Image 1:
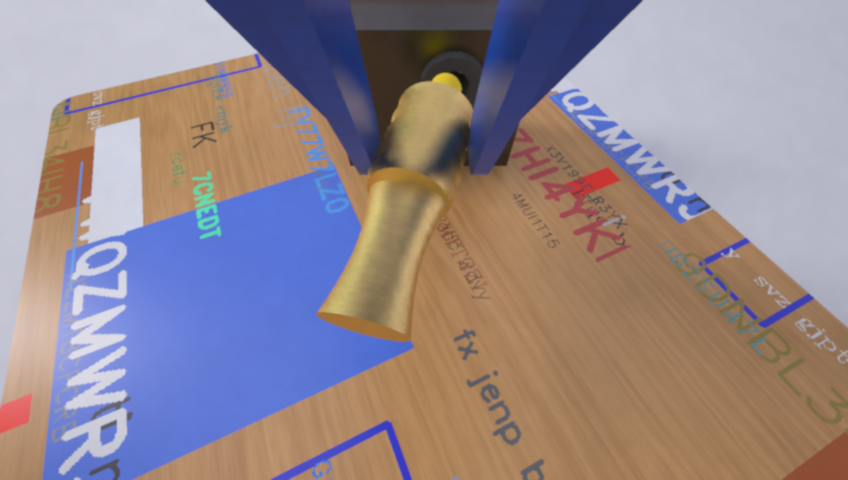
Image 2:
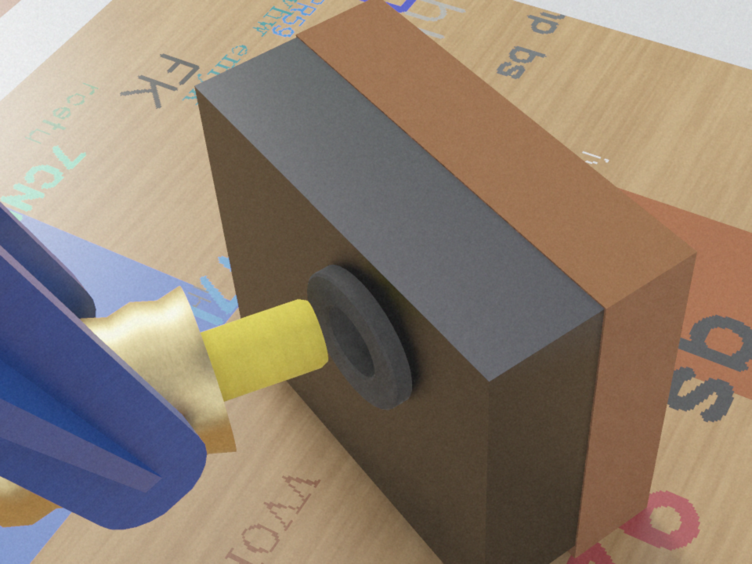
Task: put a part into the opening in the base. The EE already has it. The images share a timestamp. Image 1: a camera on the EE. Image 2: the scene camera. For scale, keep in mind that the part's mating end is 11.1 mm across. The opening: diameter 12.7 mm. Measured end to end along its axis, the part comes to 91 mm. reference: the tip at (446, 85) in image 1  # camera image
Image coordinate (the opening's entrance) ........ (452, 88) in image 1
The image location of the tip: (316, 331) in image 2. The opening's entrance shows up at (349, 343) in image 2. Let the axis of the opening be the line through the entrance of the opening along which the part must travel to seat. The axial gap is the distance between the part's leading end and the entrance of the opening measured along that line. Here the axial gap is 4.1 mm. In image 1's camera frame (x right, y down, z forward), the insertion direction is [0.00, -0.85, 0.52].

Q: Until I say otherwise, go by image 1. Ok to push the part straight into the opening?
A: Not yet. Swing the part's tail end 14.2° right, pivoting on its tip. Shift the part 2 mm right and 4 mm away from the camera. Then push it straight in.
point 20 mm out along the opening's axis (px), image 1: (455, 123)
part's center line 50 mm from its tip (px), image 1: (410, 190)
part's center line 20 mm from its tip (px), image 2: (192, 373)
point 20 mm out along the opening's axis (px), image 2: (240, 407)
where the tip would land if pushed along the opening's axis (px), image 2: (338, 318)
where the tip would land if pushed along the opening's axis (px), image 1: (446, 79)
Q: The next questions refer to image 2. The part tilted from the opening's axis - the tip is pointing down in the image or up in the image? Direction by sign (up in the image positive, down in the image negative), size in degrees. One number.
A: -11.0
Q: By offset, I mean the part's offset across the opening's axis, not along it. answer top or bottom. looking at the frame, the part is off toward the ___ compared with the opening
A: top
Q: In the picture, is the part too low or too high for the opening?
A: It's too high in the picture.
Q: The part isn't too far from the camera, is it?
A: No, it isn't.
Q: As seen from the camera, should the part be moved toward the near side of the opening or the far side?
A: far
